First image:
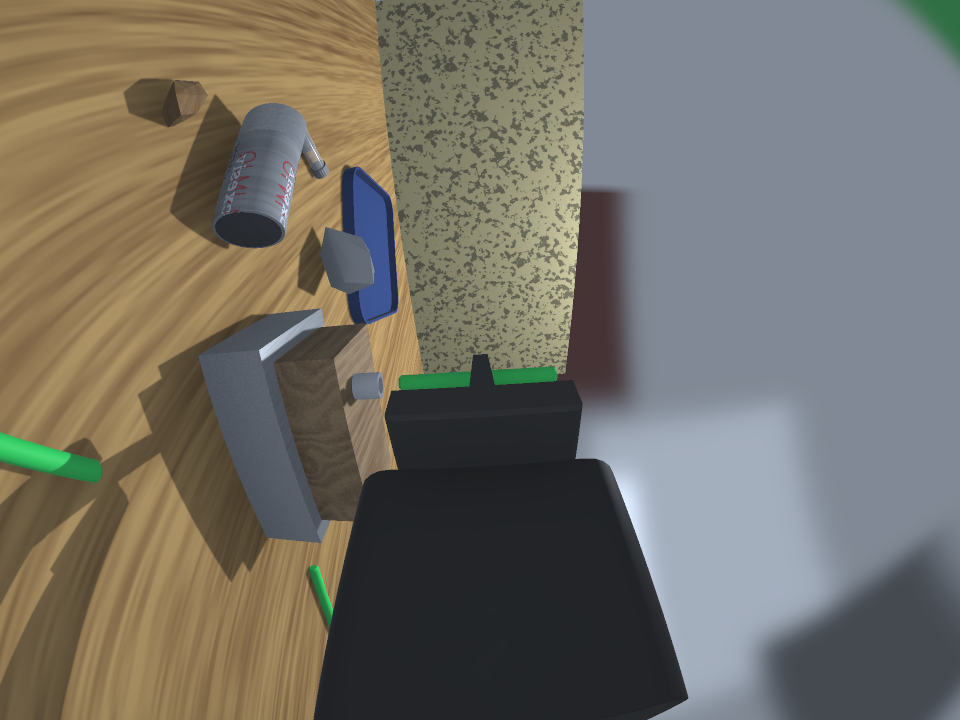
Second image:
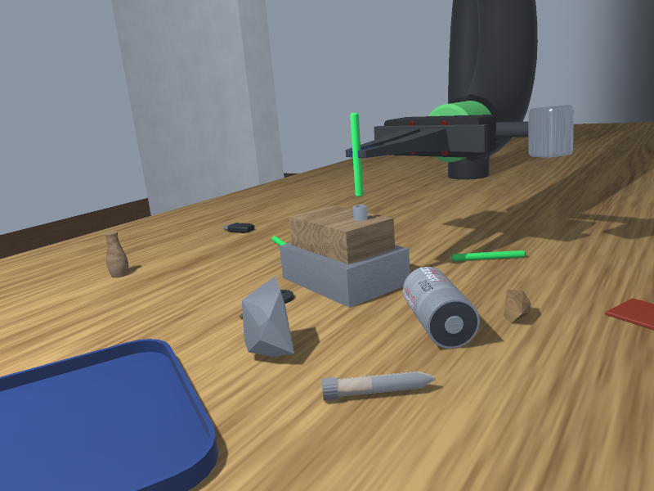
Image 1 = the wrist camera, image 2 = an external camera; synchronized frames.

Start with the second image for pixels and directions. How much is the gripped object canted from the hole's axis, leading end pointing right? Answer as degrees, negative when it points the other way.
0
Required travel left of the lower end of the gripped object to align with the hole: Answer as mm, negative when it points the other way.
0.4
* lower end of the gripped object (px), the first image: (399, 383)
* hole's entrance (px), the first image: (380, 385)
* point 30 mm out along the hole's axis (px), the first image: (452, 381)
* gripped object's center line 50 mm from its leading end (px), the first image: (521, 376)
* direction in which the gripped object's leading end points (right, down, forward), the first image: [-1.00, 0.06, 0.00]
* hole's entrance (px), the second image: (359, 206)
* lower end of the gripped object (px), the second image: (359, 196)
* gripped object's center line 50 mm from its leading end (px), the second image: (355, 132)
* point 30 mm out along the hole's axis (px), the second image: (357, 168)
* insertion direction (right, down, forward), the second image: [0.08, 0.95, 0.29]
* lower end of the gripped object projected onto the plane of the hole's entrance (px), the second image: (360, 206)
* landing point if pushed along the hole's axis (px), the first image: (380, 384)
